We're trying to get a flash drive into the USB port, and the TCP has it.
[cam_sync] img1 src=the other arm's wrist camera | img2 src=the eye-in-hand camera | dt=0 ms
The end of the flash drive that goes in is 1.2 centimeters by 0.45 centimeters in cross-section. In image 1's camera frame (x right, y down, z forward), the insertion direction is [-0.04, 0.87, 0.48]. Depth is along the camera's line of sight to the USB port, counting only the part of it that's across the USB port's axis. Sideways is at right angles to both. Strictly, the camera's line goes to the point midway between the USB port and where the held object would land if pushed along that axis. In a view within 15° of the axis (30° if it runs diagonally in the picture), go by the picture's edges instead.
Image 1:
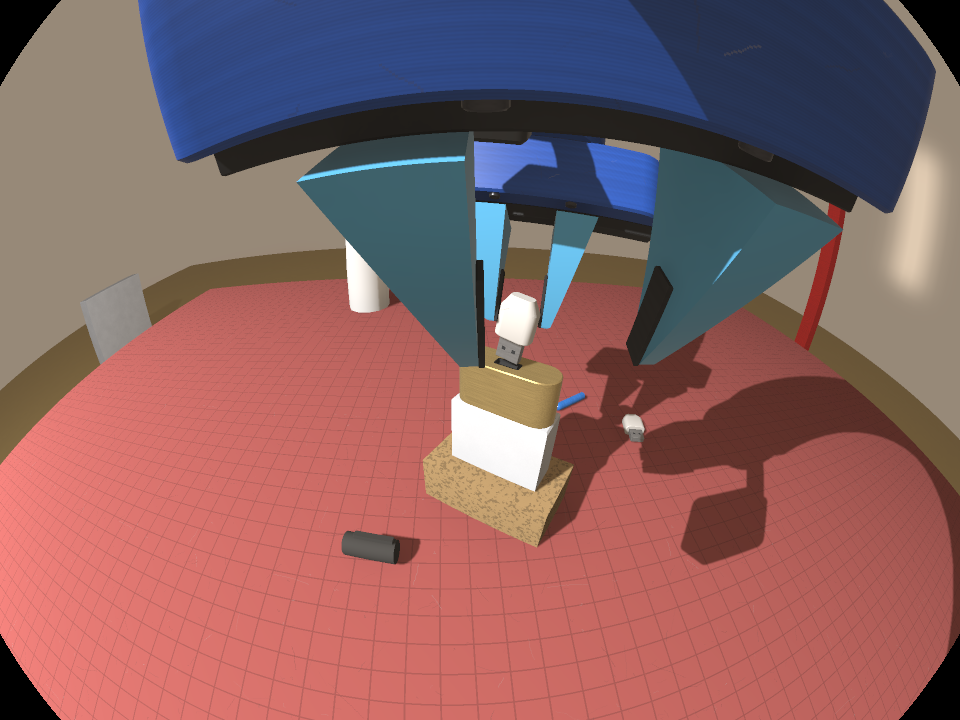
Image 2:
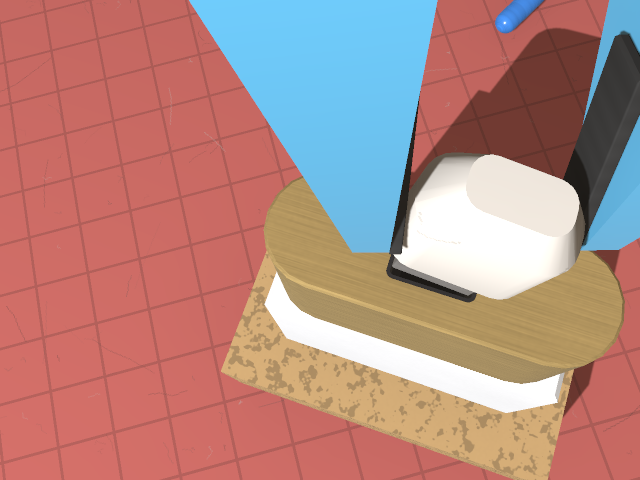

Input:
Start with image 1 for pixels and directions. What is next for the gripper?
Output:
Swing the flash drive's tail end 8° left and 3° away from the camera, pivoting on its lower end. Then push it straight in.

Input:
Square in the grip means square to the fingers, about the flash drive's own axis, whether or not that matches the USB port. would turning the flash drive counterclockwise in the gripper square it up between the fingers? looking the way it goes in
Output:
yes

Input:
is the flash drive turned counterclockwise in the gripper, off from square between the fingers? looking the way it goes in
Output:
no

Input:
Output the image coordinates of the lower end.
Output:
(507, 358)

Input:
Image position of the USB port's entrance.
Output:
(508, 363)

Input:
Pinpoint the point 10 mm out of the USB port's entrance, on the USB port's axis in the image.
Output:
(509, 345)

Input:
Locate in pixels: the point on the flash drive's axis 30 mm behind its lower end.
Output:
(522, 302)

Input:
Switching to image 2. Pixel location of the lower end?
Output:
(434, 267)

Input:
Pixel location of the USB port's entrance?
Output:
(434, 270)

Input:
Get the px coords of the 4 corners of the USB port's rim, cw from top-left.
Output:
(399, 242), (480, 267), (470, 299), (388, 273)

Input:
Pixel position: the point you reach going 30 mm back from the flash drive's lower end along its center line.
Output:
(511, 204)

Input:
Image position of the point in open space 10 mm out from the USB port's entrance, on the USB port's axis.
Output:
(442, 252)

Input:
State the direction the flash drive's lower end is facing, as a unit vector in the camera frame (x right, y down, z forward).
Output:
[-0.10, 0.26, 0.96]

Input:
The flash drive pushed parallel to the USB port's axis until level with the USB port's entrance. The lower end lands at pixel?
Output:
(432, 273)

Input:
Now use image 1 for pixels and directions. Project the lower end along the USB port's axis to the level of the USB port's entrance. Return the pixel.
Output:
(507, 364)
